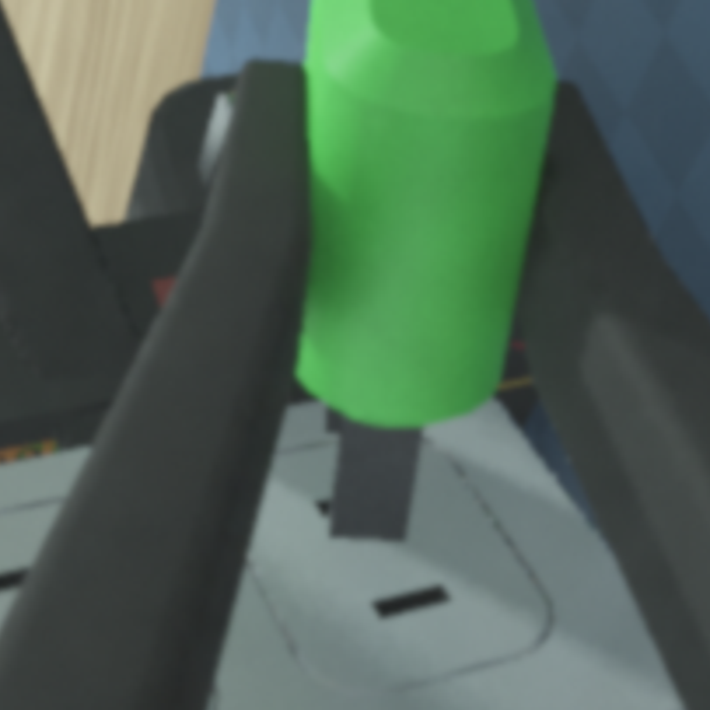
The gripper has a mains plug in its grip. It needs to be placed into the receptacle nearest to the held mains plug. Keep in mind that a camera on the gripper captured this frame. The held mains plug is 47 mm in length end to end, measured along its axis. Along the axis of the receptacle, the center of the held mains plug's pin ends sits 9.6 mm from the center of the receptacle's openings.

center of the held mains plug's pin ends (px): (362,483)
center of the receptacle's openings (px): (381,549)
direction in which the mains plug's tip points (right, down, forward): [-0.09, 0.85, 0.51]
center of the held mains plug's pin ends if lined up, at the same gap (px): (393,469)
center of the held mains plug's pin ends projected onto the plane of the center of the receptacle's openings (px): (351,564)
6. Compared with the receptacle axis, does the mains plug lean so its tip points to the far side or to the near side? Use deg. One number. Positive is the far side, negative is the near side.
0
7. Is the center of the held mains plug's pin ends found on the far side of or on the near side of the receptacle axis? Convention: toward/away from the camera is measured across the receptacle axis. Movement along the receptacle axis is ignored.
near side
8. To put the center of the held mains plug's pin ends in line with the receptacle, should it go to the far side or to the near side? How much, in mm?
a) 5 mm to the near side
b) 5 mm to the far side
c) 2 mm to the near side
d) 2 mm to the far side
d
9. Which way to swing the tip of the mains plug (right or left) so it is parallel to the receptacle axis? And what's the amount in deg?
0 deg
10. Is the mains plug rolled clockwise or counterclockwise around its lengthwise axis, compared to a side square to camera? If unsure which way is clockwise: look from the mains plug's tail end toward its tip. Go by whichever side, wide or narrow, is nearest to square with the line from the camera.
counterclockwise
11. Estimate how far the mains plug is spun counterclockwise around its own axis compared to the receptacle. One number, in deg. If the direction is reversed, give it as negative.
-22
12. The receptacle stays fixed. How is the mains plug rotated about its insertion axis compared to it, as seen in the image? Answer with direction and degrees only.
clockwise 22 degrees
